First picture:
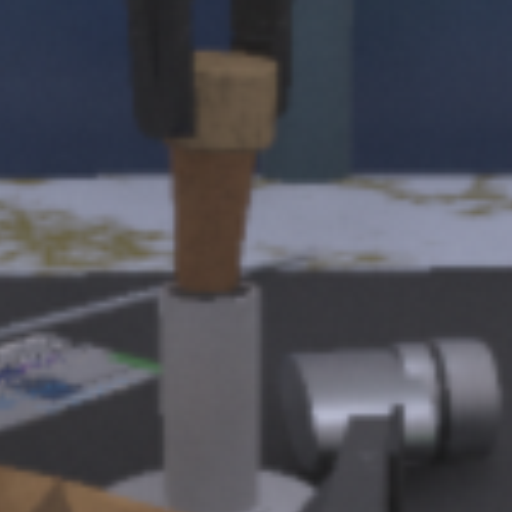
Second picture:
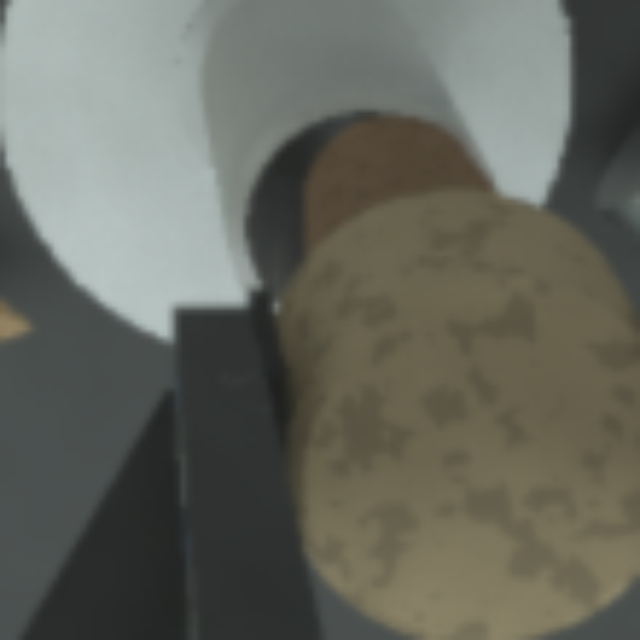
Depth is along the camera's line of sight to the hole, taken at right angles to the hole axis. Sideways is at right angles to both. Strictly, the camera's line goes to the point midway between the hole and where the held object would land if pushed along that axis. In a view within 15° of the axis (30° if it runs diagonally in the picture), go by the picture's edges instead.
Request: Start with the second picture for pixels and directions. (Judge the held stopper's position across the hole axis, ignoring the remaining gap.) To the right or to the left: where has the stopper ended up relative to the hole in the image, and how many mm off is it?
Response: To the right, 2.6 mm

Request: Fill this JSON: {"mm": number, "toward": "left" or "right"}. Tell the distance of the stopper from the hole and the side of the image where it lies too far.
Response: {"mm": 2.6, "toward": "right"}

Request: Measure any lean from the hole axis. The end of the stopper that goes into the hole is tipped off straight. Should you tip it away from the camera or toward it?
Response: away

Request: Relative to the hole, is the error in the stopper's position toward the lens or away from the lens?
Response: Toward the lens

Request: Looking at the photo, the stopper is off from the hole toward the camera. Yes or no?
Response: Yes

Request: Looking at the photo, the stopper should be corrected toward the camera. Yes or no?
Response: No
